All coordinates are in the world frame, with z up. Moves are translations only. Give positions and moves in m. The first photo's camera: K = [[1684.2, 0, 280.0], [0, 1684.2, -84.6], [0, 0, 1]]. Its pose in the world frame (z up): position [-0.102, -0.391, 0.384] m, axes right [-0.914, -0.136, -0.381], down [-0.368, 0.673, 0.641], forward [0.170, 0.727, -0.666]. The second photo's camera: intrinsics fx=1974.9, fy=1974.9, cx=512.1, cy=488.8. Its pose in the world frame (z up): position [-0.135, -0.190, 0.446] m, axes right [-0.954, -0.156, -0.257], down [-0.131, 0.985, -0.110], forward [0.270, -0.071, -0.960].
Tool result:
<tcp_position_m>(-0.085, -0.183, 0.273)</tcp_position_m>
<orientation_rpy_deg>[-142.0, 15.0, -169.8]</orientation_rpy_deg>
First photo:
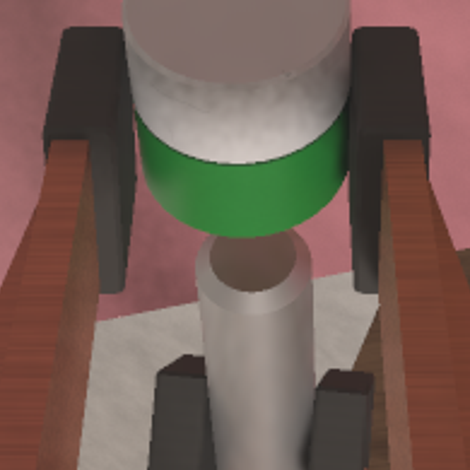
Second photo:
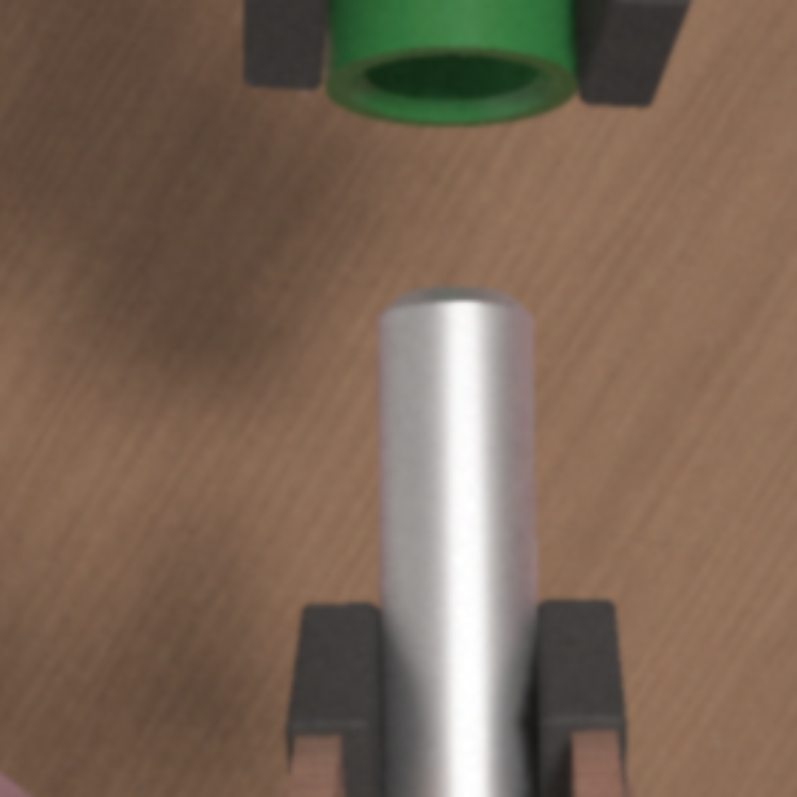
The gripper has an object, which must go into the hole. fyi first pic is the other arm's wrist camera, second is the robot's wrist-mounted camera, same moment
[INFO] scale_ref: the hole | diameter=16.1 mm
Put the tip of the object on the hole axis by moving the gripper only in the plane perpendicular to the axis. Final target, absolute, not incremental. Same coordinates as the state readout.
(-0.085, -0.183, 0.273)

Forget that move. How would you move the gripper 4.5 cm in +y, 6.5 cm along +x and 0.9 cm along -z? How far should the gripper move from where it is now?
(0.065, 0.045, -0.009)
